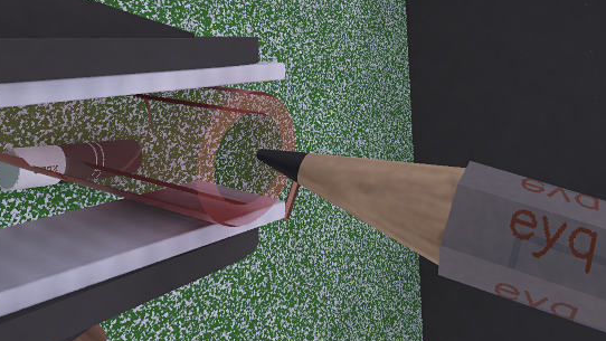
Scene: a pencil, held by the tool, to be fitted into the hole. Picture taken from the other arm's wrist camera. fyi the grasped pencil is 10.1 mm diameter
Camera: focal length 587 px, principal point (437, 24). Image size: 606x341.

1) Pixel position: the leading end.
(259, 153)

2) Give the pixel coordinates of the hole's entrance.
(250, 158)

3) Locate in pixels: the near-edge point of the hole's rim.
(216, 151)

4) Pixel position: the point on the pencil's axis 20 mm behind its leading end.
(458, 217)

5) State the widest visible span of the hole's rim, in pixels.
96

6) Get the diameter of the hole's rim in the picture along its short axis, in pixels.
64

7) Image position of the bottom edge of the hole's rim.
(237, 205)

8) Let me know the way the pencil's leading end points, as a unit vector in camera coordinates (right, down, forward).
[-0.95, -0.23, 0.22]

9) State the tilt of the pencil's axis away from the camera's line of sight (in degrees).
65

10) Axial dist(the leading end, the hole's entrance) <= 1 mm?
No

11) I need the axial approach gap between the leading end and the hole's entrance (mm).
8.5

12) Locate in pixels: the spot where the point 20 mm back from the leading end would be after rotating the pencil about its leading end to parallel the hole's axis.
(445, 190)

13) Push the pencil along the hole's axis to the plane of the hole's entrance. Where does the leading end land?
(197, 141)

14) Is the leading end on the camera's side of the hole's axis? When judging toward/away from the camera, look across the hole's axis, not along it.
Yes

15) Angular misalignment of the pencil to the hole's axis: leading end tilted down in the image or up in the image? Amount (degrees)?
6° up

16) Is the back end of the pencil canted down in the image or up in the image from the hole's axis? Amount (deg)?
6° down

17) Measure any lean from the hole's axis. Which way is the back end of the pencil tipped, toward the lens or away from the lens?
Away from the lens
